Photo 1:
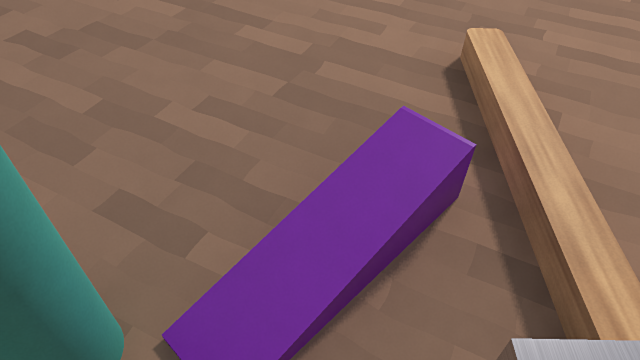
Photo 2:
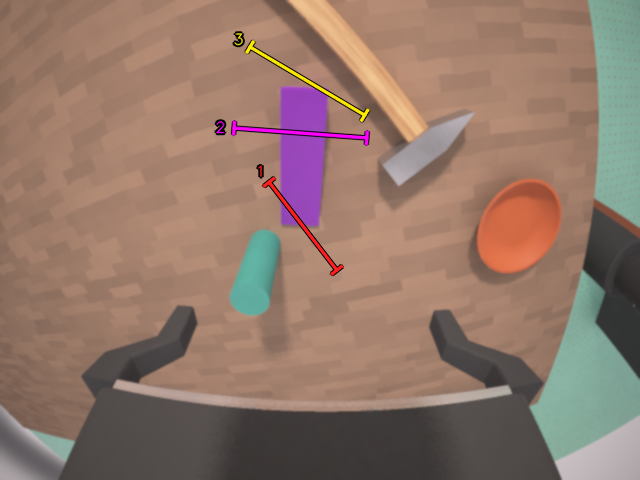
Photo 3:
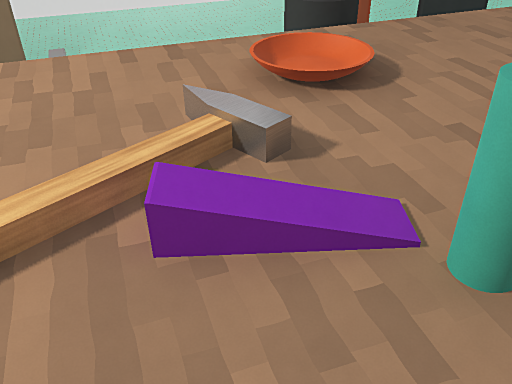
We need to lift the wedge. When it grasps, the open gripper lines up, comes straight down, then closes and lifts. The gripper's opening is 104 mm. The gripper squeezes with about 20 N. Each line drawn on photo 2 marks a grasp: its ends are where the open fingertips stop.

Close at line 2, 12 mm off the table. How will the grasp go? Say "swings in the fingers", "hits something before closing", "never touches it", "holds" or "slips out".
holds
